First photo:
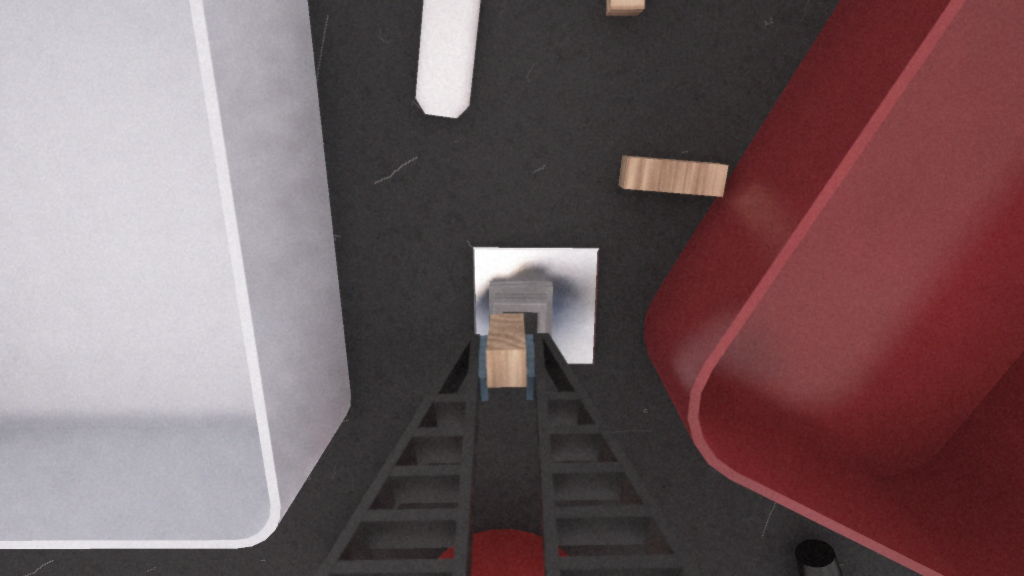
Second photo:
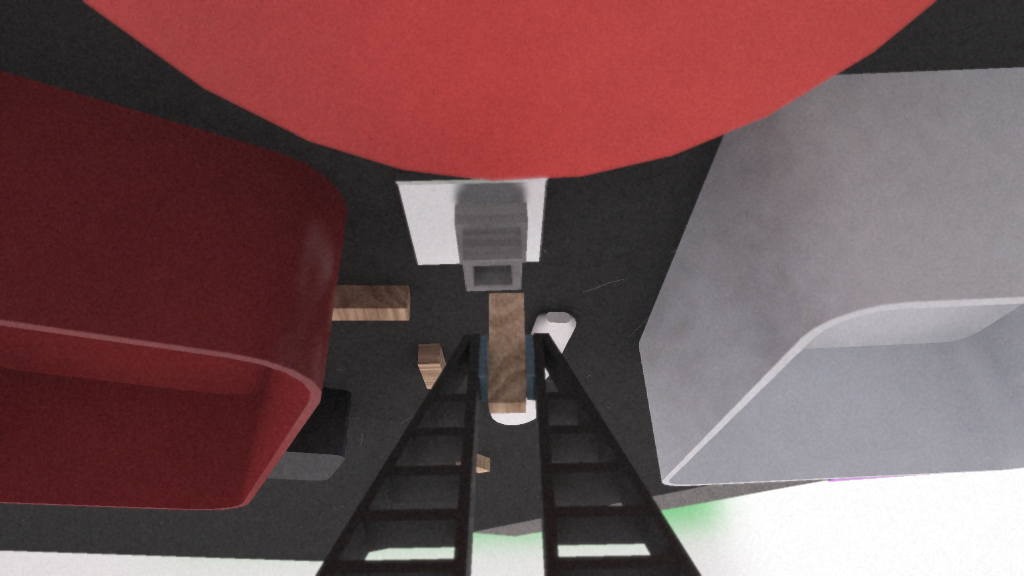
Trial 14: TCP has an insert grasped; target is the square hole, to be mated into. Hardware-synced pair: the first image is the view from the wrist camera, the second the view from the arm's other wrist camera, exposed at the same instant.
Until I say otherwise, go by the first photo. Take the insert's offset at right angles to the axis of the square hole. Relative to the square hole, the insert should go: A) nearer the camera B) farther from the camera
B
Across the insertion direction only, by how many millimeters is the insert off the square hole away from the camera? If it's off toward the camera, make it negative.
-2 mm
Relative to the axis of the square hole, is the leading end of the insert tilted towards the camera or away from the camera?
Away
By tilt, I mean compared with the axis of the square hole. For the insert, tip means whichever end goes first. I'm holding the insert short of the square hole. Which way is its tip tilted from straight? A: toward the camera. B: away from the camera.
B
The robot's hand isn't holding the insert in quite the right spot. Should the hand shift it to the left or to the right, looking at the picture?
It should shift it to the right.
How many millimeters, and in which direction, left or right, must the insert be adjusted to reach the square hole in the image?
4 mm, right
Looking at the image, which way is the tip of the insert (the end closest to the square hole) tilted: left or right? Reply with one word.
left
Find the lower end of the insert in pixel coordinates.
[507, 329]
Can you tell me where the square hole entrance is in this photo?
[520, 329]
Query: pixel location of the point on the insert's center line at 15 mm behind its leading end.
[506, 347]
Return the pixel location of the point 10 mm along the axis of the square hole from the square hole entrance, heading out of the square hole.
[519, 342]
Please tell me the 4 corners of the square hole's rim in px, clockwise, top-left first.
[502, 312], [538, 312], [537, 346], [502, 345]
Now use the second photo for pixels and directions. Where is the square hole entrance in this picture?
[493, 276]
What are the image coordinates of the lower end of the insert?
[506, 300]
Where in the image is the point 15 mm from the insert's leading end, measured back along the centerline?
[507, 352]
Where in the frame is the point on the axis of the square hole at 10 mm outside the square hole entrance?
[493, 309]
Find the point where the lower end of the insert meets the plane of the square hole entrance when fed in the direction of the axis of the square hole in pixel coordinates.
[506, 280]
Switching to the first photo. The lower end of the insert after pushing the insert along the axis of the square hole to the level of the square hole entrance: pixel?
[508, 321]
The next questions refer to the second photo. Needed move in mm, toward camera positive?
2 mm
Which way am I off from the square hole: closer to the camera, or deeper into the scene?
Deeper into the scene.
